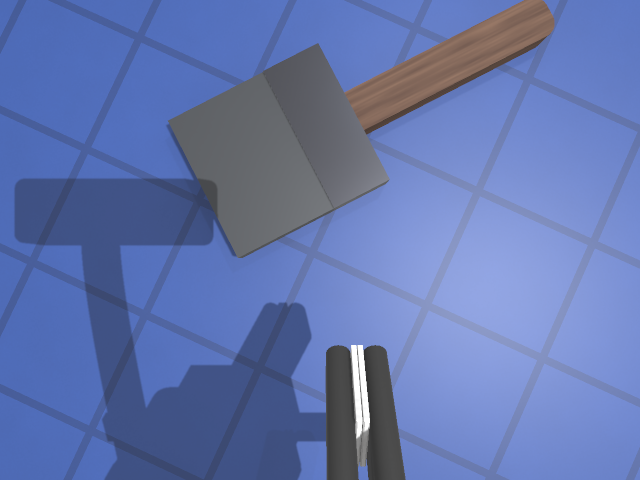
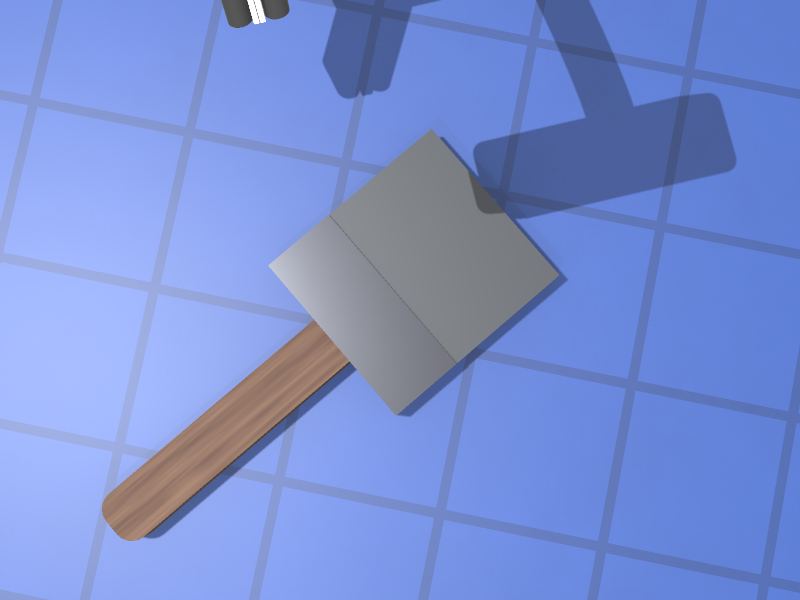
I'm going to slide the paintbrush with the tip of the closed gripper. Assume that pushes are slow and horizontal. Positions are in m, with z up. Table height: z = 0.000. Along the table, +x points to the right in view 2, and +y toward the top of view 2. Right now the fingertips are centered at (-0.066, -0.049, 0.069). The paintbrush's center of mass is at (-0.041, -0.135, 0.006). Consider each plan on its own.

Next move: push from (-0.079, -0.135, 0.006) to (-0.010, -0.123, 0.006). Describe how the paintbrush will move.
It slides, and turns clockwise by about 30° (seen from above).

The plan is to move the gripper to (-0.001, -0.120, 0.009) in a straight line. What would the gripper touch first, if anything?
The paintbrush

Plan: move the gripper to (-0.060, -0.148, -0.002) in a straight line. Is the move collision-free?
No

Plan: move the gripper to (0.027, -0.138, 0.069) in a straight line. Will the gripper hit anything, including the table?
No.

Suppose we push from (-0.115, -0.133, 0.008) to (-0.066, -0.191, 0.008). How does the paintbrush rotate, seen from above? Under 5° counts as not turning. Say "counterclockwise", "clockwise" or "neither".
counterclockwise

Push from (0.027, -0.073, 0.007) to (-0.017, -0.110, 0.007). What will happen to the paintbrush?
It slides along with almost no turn.

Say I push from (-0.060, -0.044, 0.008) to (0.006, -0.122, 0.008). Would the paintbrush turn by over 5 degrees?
Yes

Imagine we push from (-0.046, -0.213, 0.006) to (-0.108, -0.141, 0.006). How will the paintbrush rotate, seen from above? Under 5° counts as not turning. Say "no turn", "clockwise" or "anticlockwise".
clockwise

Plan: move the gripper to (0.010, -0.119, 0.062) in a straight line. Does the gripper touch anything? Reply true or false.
false
